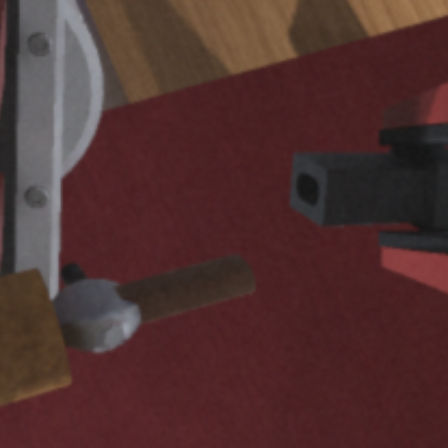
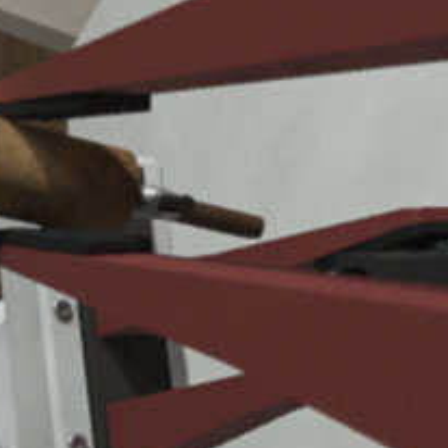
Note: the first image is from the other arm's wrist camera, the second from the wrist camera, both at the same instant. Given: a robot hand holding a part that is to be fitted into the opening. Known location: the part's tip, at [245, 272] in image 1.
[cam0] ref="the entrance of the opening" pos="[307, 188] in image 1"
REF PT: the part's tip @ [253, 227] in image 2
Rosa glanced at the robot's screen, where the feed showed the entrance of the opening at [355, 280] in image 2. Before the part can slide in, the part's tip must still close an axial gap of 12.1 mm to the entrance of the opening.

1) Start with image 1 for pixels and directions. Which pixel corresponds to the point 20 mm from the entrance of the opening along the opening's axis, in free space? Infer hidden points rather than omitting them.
[165, 191]
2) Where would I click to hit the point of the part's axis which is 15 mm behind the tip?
[129, 304]
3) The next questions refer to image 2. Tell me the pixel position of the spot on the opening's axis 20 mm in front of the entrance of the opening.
[238, 286]
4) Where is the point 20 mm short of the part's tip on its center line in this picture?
[140, 201]
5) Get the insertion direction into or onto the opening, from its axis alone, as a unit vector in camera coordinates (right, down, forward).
[0.94, -0.02, 0.34]
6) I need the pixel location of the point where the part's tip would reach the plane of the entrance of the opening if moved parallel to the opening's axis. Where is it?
[319, 225]
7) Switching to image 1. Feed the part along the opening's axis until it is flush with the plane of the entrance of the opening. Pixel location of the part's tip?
[331, 267]
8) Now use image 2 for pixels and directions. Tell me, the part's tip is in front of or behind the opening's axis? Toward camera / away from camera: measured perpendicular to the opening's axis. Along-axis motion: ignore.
Behind
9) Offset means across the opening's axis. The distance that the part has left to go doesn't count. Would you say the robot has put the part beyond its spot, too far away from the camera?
Yes
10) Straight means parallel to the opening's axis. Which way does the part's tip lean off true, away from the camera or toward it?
Away
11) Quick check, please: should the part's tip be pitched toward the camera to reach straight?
Yes
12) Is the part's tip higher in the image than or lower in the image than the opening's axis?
Higher
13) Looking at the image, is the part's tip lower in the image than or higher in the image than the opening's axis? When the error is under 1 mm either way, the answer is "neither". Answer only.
Higher
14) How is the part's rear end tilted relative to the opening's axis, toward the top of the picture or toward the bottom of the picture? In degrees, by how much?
13° up
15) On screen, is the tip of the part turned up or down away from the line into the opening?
down
